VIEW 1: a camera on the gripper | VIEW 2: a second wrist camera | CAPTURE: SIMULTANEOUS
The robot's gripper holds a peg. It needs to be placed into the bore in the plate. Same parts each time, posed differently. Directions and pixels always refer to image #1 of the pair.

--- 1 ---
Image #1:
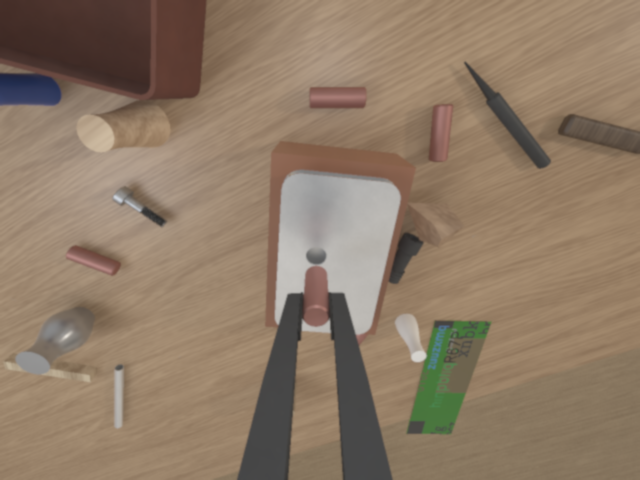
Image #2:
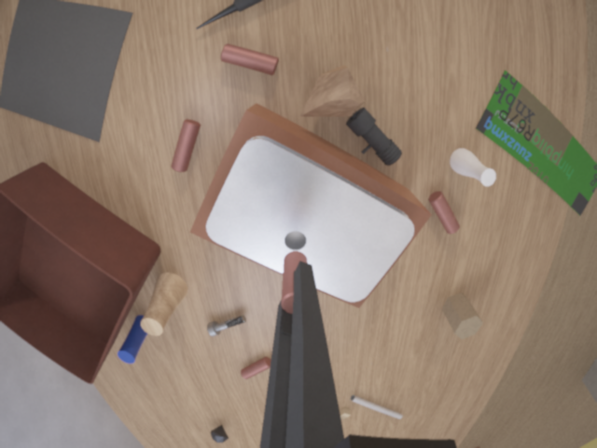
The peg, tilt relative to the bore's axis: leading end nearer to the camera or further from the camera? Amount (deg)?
0°
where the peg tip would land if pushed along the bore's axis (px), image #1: [316, 256]
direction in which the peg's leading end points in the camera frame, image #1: [-0.01, -0.44, 0.90]

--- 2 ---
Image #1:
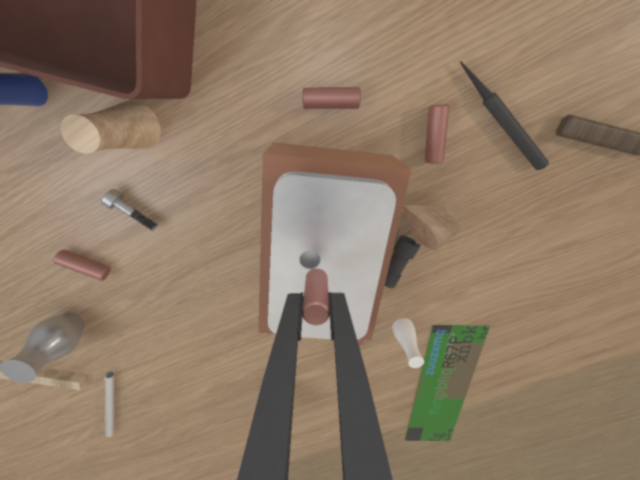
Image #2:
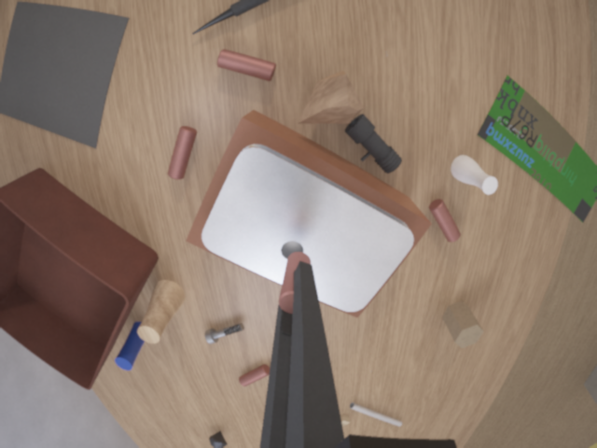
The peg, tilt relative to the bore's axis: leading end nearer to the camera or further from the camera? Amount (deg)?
5° further
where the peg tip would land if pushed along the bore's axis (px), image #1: [316, 263]
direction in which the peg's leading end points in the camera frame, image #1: [0.00, -0.35, 0.94]
